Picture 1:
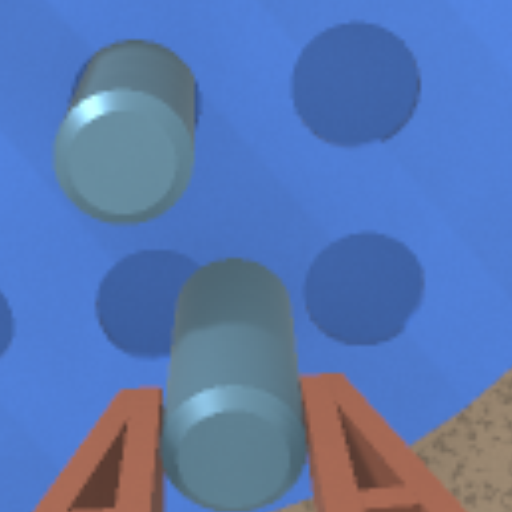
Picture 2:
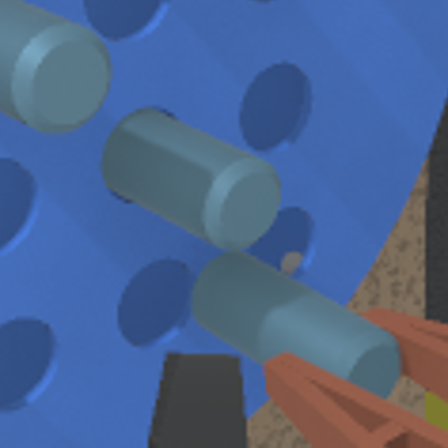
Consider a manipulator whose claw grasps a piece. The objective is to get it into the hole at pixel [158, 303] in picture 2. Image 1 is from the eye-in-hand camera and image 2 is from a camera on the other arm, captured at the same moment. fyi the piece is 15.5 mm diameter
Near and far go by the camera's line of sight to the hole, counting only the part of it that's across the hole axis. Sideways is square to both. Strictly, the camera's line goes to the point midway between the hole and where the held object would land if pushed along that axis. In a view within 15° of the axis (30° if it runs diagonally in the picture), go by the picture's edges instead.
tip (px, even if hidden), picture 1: (233, 307)
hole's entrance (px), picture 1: (157, 306)
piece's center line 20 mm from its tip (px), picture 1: (233, 371)
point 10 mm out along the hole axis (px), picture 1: (154, 336)
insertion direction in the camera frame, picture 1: [0.02, -0.42, 0.91]
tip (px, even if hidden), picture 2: (220, 287)
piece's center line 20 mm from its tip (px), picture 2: (290, 329)
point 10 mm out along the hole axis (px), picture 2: (192, 324)
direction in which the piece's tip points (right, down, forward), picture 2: [-0.65, -0.32, 0.69]
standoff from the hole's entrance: 4.3 mm
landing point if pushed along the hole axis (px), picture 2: (205, 278)
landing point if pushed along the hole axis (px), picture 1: (232, 294)
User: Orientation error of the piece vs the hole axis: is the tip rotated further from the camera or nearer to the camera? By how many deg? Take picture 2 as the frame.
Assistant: 1° further
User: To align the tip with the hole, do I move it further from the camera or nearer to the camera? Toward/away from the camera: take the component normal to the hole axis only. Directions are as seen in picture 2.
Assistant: nearer
